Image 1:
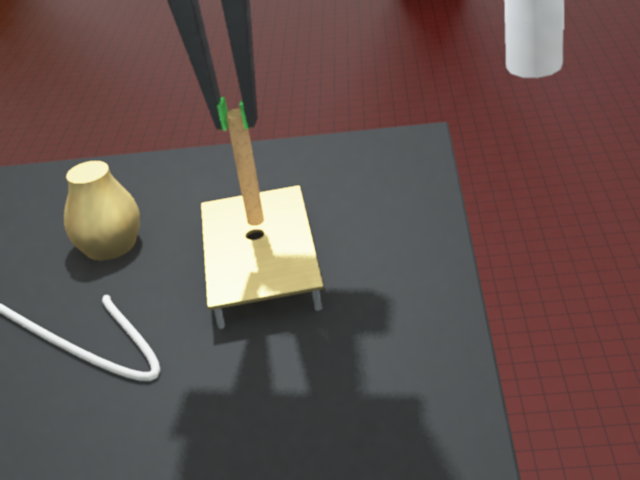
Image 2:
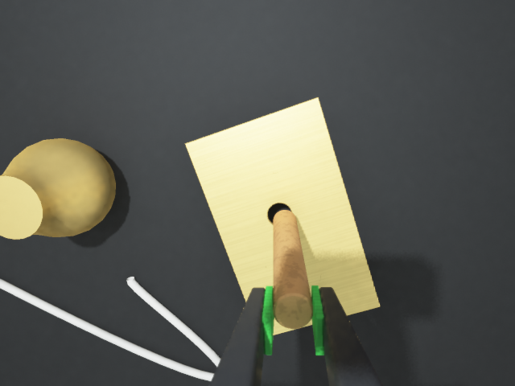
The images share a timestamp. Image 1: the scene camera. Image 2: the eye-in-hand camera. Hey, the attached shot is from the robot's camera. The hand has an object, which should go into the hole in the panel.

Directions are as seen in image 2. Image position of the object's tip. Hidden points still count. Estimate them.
(284, 220)
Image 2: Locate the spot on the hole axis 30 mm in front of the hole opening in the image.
(279, 232)
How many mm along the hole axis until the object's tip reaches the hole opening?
11.5 mm
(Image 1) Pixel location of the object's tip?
(255, 221)
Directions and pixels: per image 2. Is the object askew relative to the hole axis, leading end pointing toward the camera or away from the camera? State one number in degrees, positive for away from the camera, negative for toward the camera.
-1
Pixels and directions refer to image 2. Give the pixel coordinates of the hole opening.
(279, 215)
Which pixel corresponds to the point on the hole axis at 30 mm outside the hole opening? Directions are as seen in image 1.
(248, 201)
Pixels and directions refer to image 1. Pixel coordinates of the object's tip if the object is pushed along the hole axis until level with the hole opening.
(258, 234)
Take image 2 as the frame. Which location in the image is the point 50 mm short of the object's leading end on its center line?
(288, 257)
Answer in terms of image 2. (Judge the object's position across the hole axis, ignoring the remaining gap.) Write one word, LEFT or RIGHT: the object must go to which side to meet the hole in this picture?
LEFT
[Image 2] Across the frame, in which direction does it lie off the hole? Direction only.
right
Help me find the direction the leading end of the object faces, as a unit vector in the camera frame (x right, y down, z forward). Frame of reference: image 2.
[0.04, -0.25, 0.97]
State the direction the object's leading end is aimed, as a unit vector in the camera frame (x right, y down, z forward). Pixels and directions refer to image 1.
[0.11, 0.80, 0.59]
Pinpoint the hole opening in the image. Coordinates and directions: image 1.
(254, 234)
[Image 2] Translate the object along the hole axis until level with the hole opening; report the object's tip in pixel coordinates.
(284, 214)
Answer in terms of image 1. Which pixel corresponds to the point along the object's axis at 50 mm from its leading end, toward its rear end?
(245, 164)
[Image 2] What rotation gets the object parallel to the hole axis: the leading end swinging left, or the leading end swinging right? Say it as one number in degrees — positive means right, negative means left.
1
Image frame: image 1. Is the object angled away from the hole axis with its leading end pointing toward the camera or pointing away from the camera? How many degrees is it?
away, 1°
